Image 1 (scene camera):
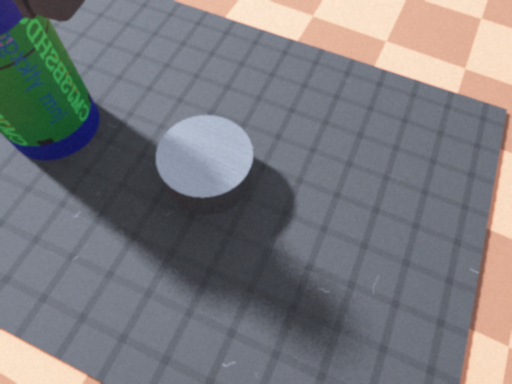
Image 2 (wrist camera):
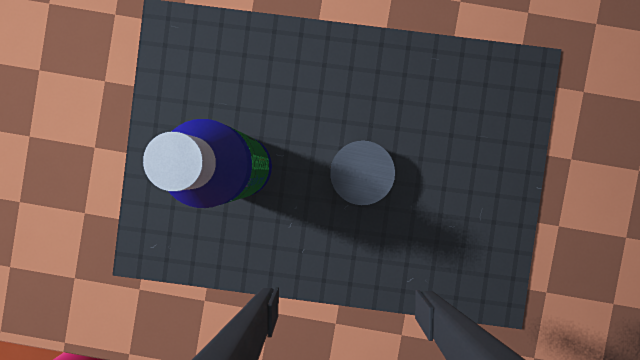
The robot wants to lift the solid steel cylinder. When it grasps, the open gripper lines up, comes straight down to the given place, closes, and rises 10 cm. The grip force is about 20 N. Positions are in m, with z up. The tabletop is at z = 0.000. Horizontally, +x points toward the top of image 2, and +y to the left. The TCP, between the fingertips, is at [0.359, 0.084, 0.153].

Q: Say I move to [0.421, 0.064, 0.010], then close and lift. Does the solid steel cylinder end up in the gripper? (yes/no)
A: yes
